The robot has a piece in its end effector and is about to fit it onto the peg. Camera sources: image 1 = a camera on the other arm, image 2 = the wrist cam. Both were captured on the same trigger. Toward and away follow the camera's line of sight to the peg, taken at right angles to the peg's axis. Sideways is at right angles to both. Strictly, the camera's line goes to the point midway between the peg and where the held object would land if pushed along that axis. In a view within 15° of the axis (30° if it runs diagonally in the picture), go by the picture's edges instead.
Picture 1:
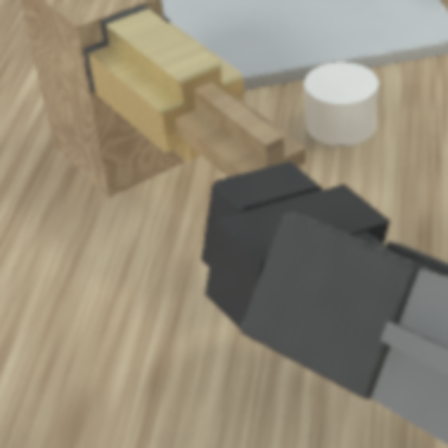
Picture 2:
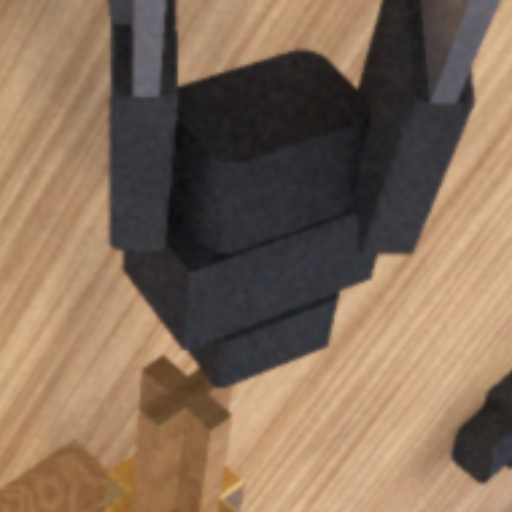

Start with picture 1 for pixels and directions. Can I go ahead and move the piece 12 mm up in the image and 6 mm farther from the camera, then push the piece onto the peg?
Not yet. Twist the piece 13° counterclockwise, as seen from its rear end. Then make that move, and slide it straight on.
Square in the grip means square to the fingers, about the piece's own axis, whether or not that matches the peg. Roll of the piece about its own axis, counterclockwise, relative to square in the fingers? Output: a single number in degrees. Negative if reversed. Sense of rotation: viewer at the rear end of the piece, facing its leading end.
28
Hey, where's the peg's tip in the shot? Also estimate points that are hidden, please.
(276, 170)
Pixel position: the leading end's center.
(246, 210)
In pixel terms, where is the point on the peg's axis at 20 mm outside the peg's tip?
(329, 211)
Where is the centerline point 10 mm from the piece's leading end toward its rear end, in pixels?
(272, 233)
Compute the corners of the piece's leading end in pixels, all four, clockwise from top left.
(211, 180), (293, 159), (277, 238), (199, 262)
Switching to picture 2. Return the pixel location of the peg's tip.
(186, 391)
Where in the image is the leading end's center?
(240, 324)
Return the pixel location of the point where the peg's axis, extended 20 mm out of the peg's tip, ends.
(195, 309)
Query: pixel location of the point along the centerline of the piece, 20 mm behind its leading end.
(252, 234)
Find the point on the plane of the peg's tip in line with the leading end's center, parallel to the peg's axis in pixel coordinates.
(237, 349)
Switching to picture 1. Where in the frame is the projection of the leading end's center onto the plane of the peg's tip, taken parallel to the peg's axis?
(230, 197)
